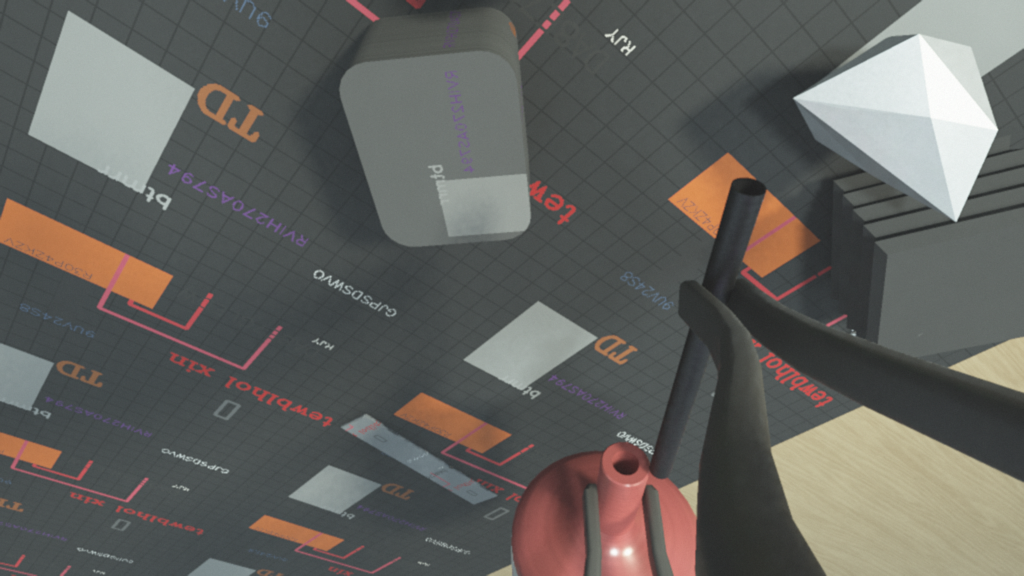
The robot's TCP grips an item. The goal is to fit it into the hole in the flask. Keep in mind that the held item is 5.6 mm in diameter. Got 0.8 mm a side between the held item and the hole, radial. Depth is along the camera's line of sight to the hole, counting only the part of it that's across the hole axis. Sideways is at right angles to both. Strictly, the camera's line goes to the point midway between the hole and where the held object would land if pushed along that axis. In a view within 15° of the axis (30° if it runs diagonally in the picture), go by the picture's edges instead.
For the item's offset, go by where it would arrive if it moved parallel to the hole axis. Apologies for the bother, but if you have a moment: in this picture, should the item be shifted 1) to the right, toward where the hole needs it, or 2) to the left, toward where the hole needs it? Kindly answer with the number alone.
2
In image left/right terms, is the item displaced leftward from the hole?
No
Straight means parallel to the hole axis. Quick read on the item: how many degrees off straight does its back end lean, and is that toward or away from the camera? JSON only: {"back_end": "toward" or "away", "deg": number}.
{"back_end": "away", "deg": 2}
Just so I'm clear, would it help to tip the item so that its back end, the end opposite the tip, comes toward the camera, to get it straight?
Yes
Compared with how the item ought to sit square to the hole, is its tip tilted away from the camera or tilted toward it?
Toward it
